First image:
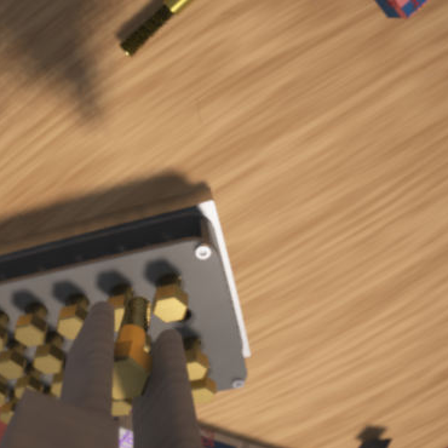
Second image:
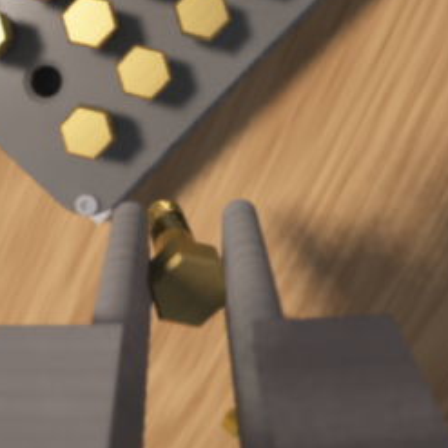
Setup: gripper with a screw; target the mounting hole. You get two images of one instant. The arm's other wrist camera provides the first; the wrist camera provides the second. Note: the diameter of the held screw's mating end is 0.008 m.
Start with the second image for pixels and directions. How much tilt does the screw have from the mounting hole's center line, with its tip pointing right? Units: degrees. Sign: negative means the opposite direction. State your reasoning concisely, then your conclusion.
Tip at (164, 216)
30 mm back along its center line: (185, 278)
If it were straight, that would be at (160, 253)
The difference has a component of 25.2 px right
At about 6.02 px/mm, that's 25.2 / 6.02 = 4.2 mm
Its back end leans asin(4.2 / 30) = 8° that way, so its tip points left
=> -8
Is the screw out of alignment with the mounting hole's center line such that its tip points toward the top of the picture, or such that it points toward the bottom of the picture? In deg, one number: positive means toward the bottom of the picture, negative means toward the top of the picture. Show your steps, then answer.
Tip at (164, 216)
30 mm back along its center line: (185, 278)
If it were straight, that would be at (160, 253)
The difference has a component of 25.8 px toward the bottom of the picture
At about 5.78 px/mm, that's 25.8 / 5.78 = 4.5 mm
Its back end leans asin(4.5 / 30) = 9° that way, so its tip points toward the top of the picture
=> -9
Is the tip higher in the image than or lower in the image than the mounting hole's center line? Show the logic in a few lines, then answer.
Tip at (164, 216), mounting hole at (45, 81)
Gap along the axis ≈ 40.8 mm
Pushed straight in, it lands at (168, 184)
Its miss has a component of 105.2 px toward the bottom of the picture
Scale that way ≈ 3.74 px/mm
Offset = 105.2 / 3.74 = 28.1 mm
=> Lower
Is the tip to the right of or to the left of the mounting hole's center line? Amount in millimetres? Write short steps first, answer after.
Tip at (164, 216), mounting hole at (45, 81)
Gap along the axis ≈ 40.8 mm
Pushed straight in, it lands at (168, 184)
Its miss has a component of 122.6 px right
Scale that way ≈ 3.73 px/mm
Offset = 122.6 / 3.73 = 32.9 mm
=> Right, 32.9 mm
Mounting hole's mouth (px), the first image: (181, 316)
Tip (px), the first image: (138, 306)
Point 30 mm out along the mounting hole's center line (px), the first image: (182, 369)
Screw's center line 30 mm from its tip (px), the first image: (124, 366)
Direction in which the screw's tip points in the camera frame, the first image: [0.14, -0.38, 0.92]
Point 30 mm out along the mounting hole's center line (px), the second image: (18, 82)
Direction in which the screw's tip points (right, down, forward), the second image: [-0.14, -0.35, 0.93]
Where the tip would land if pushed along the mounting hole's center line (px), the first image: (145, 235)
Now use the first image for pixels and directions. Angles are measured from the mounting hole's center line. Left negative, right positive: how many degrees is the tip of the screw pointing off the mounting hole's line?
3°
